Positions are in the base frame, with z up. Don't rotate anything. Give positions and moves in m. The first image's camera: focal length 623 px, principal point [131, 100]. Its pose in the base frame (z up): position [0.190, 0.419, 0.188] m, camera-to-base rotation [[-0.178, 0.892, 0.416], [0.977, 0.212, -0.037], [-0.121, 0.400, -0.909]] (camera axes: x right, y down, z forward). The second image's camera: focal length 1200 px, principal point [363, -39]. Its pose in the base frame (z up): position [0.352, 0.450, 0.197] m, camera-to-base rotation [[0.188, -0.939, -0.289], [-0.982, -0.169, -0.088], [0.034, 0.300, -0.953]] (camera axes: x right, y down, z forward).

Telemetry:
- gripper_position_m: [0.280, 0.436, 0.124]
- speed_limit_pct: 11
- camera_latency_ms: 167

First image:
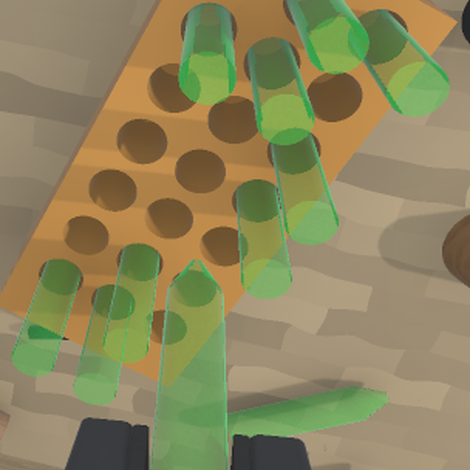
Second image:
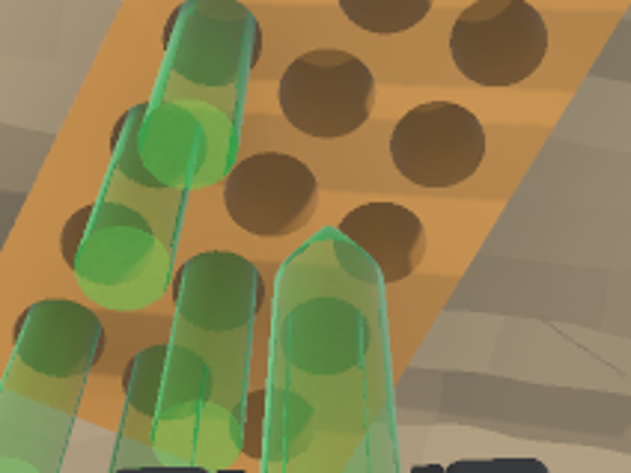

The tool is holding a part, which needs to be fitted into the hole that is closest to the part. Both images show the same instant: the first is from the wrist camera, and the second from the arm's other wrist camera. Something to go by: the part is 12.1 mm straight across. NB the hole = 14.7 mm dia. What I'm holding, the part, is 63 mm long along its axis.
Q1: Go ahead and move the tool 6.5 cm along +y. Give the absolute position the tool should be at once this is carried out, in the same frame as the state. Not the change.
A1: [0.280, 0.501, 0.124]
